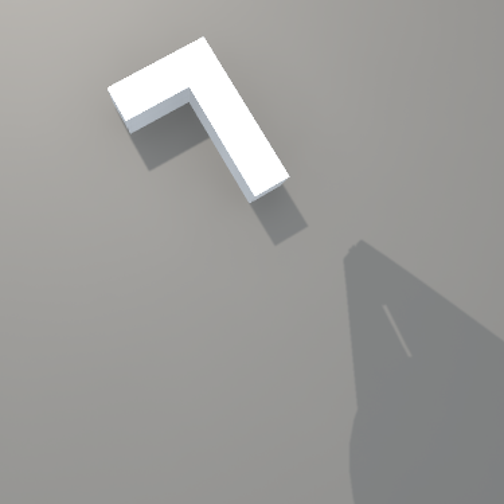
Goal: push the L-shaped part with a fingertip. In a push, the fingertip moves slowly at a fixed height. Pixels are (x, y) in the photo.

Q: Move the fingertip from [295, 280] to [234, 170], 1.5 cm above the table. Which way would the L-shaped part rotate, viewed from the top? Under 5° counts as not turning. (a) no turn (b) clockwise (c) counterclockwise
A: a
